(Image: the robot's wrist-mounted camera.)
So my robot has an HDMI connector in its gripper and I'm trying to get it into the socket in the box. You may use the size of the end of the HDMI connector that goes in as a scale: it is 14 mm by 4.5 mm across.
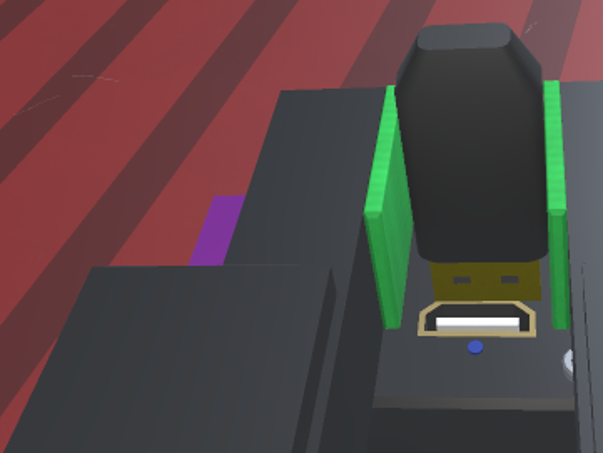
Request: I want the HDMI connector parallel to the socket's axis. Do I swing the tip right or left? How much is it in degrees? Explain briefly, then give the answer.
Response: Tip at [488, 289]
30 mm back along its center line: [471, 111]
If it were straight, that would be at [472, 111]
The difference has a component of 0.9 px left
At about 8.53 px/mm, that's 0.9 / 8.53 = 0.1 mm
Its top leans asin(0.1 / 30) = 0° that way
Answer: 0°

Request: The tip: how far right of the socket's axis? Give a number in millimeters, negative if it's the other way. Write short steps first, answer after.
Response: Tip at [488, 289], socket at [477, 317]
Gap along the axis ≈ 5.8 mm
Pushed straight in, it lands at [491, 318]
Its miss has a component of 14.0 px right
Scale that way ≈ 7.33 px/mm
Offset = 14.0 / 7.33 = 1.9 mm
Answer: +1.9
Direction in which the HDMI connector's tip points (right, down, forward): [0.11, 0.84, 0.52]
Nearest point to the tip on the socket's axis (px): [473, 287]
